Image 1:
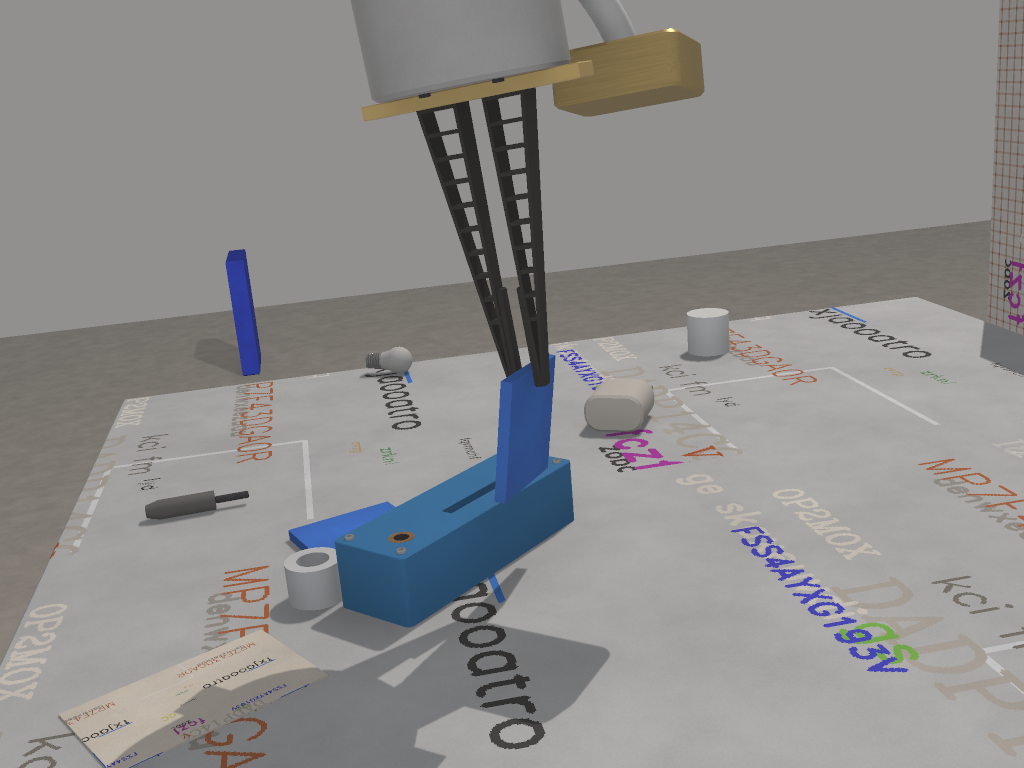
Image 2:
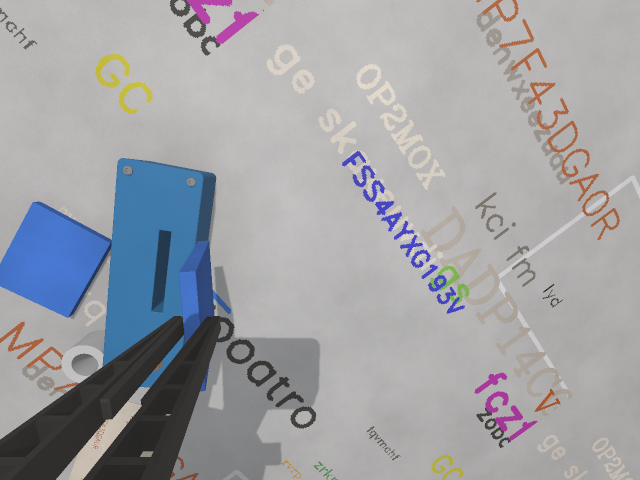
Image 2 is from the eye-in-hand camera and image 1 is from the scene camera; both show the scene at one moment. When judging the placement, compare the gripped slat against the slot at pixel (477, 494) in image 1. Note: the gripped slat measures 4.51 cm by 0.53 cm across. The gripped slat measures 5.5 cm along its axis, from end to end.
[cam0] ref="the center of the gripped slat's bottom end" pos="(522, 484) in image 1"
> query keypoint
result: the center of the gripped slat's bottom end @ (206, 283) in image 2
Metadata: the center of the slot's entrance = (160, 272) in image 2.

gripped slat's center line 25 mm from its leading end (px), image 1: (525, 432)
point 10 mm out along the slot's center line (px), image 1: (475, 474)
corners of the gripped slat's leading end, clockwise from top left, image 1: (494, 501), (537, 465), (547, 468), (505, 504)
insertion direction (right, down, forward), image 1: [0.08, 0.96, 0.28]
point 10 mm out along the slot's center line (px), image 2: (153, 278)
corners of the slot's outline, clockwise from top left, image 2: (159, 229), (171, 231), (162, 313), (151, 311)
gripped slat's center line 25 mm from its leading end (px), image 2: (201, 301)
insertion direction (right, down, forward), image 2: [-0.12, -0.20, 0.97]
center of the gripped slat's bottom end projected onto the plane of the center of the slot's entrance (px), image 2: (210, 278)
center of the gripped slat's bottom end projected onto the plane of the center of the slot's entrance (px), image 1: (523, 502)
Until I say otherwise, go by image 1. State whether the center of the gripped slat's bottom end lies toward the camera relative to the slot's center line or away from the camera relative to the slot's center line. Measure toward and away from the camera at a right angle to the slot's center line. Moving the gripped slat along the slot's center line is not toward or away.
toward
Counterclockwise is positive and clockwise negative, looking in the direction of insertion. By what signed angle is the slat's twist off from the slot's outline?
+11°
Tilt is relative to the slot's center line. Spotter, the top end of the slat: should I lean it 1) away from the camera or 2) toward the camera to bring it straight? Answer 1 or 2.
1
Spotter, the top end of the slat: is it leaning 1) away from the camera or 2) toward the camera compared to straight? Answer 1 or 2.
2
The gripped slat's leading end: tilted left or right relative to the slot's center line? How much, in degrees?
7° left
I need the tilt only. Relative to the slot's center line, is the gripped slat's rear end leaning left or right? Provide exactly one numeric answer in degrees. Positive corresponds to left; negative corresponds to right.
-7
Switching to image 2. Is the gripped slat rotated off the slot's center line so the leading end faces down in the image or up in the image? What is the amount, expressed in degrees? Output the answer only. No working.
0°
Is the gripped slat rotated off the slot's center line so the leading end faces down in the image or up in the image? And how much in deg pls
0°
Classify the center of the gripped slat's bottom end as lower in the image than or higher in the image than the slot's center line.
lower
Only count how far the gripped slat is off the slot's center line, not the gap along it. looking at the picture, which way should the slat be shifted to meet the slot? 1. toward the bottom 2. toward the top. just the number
2
